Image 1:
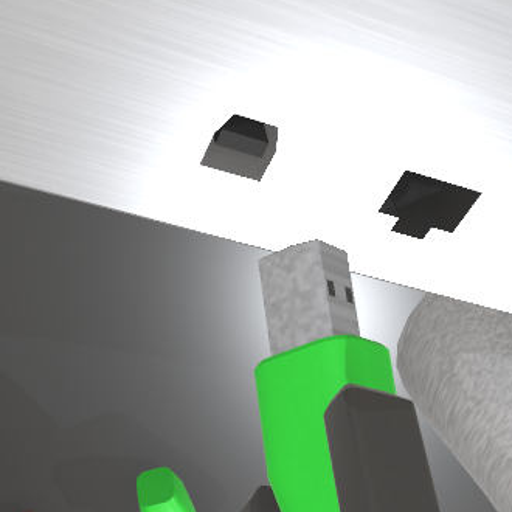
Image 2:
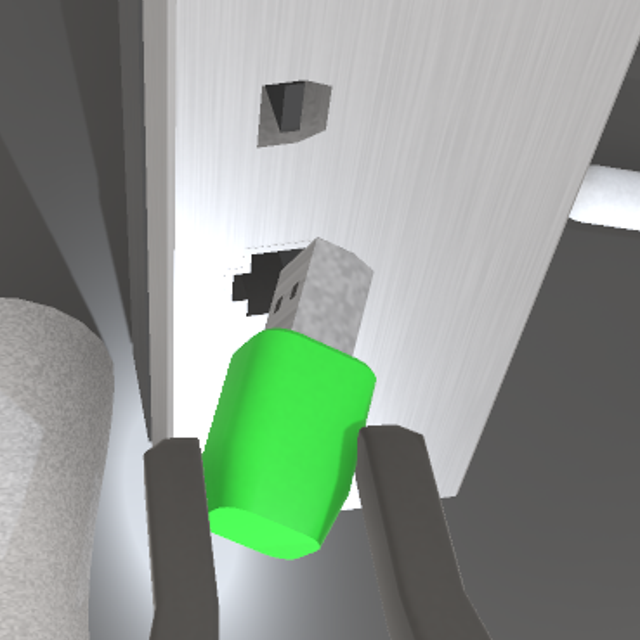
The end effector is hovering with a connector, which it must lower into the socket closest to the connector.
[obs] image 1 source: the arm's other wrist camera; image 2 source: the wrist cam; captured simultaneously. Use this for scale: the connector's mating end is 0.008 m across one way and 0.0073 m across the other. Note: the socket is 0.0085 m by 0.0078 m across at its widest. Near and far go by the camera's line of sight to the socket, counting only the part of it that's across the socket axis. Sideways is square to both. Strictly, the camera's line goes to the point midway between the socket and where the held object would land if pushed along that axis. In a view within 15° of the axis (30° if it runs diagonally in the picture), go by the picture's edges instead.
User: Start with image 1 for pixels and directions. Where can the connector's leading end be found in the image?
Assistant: (305, 255)
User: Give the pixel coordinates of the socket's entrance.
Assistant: (243, 147)
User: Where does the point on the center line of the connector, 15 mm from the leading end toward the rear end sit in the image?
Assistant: (324, 382)
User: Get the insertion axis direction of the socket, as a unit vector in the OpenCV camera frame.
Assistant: [-0.06, -0.76, 0.64]
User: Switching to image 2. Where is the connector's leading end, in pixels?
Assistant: (329, 266)
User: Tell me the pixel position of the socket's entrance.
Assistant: (294, 113)
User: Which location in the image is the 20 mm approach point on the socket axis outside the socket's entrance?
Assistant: (337, 238)
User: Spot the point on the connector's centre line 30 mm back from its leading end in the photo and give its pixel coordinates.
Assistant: (260, 526)
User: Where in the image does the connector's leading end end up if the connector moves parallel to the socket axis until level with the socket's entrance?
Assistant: (289, 147)
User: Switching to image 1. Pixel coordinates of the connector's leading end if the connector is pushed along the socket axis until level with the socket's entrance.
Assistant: (277, 158)
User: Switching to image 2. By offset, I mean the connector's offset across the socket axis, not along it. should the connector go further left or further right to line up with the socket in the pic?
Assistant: further right
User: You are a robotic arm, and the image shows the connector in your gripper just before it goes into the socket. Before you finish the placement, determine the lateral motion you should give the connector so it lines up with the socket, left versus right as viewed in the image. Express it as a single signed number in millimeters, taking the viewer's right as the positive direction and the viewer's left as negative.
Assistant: +1.7 mm
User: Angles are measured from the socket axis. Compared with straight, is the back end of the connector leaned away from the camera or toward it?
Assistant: Away from the camera
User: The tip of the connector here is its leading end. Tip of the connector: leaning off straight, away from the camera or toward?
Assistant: Toward
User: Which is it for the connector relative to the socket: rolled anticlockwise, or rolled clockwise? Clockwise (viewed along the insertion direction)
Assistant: Clockwise
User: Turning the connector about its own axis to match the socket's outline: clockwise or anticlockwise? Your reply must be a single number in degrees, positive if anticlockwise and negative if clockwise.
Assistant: 23
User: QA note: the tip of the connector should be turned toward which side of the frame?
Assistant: Left
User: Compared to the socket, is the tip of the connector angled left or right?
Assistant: Right.
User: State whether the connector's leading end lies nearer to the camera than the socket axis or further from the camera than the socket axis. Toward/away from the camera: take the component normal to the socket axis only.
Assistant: Further
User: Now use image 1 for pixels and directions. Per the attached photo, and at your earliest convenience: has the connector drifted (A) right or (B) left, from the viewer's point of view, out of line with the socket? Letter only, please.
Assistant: A
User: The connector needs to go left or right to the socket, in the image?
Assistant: Left
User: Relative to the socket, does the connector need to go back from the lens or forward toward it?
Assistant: Forward toward the lens, 3.1 mm.
